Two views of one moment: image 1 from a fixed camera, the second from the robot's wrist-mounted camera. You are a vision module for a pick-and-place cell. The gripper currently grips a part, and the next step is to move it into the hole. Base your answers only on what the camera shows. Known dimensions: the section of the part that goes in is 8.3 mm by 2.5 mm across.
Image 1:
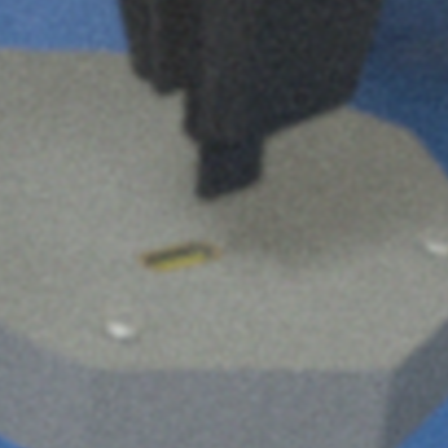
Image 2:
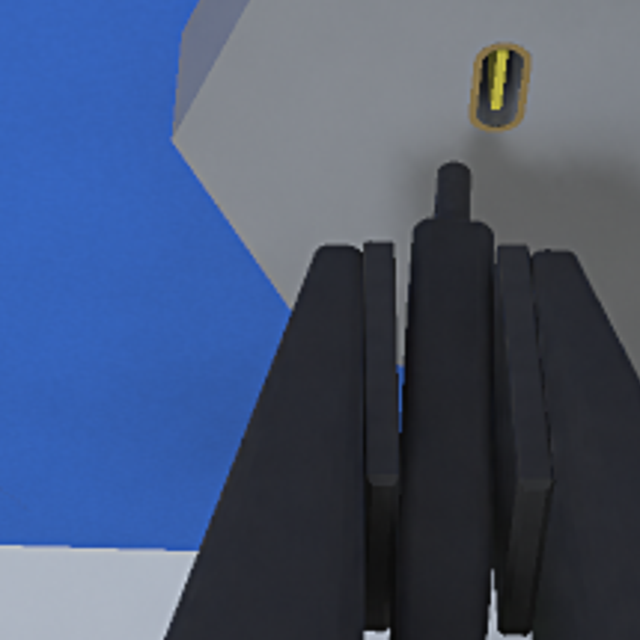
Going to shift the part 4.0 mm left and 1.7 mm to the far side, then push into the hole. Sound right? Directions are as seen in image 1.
No. Tilt the part's rear end 3° right and 7° to the far side, pivoting on its tip. Then make that move, and guide it straight in.
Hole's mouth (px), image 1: (179, 256)
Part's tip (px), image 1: (228, 189)
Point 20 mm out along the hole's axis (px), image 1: (203, 87)
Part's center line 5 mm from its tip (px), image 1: (231, 148)
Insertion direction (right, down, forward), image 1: [-0.08, 0.95, 0.31]
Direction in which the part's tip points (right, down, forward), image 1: [-0.01, 0.91, 0.42]
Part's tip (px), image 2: (451, 200)
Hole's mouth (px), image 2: (499, 88)
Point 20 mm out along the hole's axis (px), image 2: (513, 297)
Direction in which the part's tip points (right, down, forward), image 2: [0.10, -0.66, 0.74]
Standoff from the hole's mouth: 9.8 mm
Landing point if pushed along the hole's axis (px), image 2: (447, 103)
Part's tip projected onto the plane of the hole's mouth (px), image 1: (215, 270)
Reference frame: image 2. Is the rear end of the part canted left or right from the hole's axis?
Left
